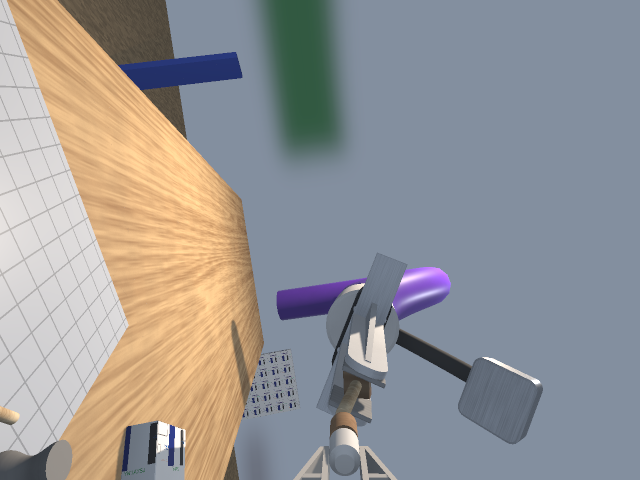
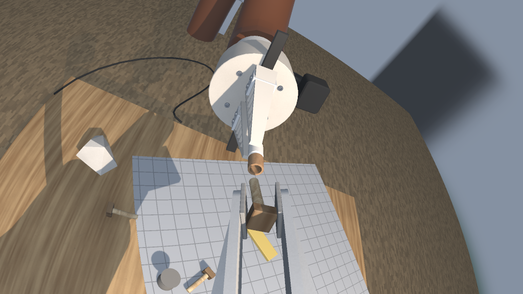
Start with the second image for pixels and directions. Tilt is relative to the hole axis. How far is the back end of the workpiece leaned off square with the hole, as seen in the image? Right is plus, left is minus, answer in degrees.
6.7°
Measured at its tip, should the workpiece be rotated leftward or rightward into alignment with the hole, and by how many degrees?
Rightward, 6.7°
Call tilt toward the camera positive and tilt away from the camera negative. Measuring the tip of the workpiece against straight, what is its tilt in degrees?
-12.8°
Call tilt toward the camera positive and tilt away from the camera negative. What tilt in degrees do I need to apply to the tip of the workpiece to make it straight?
+12.8°
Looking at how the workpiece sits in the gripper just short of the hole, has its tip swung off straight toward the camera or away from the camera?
Its tip has swung 12.8° away from the camera.
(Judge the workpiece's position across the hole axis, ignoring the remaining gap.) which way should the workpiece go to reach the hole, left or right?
right
